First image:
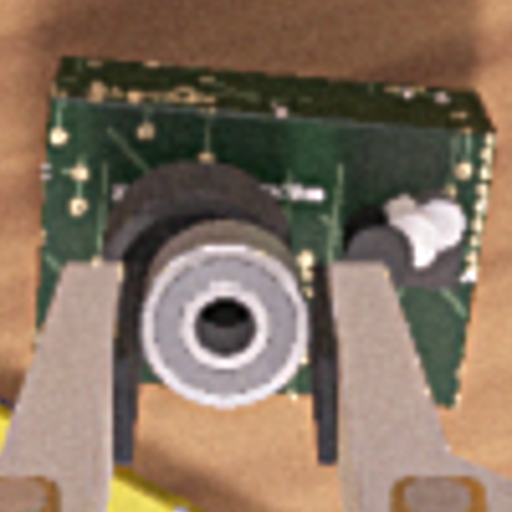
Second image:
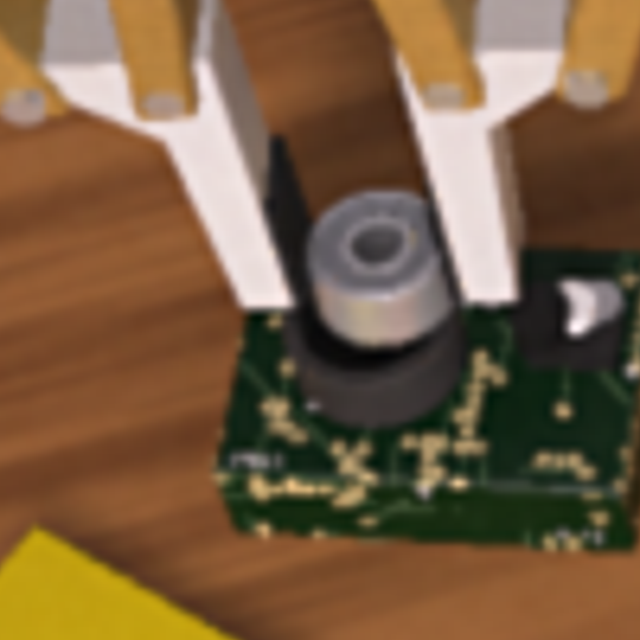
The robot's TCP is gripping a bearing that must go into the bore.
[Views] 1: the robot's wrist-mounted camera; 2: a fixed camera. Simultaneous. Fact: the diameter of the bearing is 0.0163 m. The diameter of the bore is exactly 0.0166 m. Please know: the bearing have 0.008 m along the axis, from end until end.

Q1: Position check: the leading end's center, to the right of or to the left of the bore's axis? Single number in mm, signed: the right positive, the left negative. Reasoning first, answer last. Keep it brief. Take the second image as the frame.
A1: Leading end at (388, 288), bore at (367, 310)
Gap along the axis ≈ 3.8 mm
Pushed straight in, it lands at (394, 306)
Its miss has a component of 26.4 px to the right
Scale that way ≈ 8.81 px/mm
Offset = 26.4 / 8.81 = 3.0 mm
=> +3.0
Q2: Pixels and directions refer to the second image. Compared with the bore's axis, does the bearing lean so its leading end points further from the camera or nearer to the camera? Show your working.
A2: If it were straight, the bearing would be seen about 35° from end-on
It's seen about 41° from end-on
Its back end leans 41 - 35 = 6° further from the camera, so its leading end points nearer to the camera
=> nearer
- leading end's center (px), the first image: (225, 298)
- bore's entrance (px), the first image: (195, 285)
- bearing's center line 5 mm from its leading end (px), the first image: (225, 316)
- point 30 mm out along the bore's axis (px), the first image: (189, 447)
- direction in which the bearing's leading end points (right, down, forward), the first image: [0.00, -0.17, 0.99]
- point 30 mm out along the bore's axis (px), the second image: (319, 160)
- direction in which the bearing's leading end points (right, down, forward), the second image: [0.08, 0.61, 0.79]
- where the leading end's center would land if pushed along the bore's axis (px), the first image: (225, 281)
